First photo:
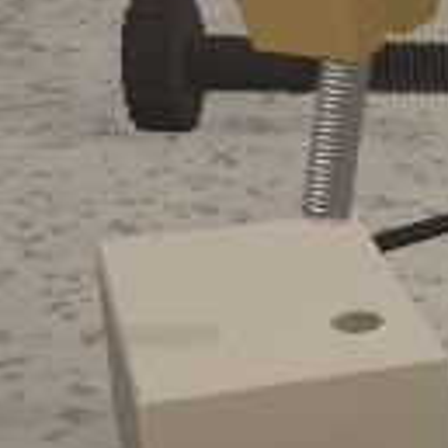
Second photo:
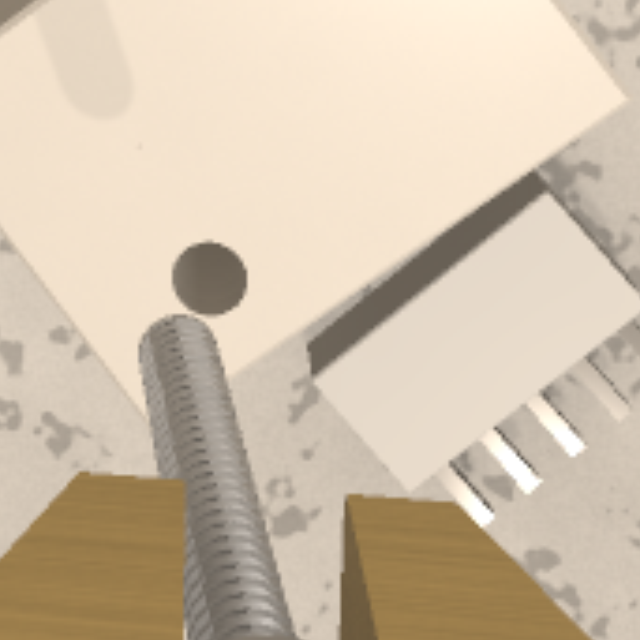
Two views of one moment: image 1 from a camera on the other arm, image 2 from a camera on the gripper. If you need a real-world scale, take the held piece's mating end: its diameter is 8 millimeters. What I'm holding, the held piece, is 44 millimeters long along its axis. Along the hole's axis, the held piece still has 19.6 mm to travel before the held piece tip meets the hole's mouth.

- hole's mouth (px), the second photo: [209, 279]
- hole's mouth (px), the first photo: [356, 322]
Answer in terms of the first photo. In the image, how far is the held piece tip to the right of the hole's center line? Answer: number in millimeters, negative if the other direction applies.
-4.1
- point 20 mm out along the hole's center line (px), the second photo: [210, 381]
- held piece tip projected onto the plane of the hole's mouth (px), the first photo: [332, 327]
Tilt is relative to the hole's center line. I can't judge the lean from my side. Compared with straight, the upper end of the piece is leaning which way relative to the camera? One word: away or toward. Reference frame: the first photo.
away
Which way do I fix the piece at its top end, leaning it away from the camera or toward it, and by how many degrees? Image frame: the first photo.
Toward the camera, 6°
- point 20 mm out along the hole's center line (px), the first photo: [351, 209]
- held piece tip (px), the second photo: [177, 348]
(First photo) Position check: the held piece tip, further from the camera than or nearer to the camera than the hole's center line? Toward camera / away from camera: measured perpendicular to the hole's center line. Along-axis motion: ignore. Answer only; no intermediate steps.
nearer
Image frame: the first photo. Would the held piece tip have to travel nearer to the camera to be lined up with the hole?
no
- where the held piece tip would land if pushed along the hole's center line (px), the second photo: [180, 253]
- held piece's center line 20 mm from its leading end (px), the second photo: [213, 511]
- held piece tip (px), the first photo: [325, 216]
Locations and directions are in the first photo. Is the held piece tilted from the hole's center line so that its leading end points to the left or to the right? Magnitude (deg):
left, 10°
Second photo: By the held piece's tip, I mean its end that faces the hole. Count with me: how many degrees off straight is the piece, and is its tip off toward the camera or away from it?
7 degrees, toward the camera.
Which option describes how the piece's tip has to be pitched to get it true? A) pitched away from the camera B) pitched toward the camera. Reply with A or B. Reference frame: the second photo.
A
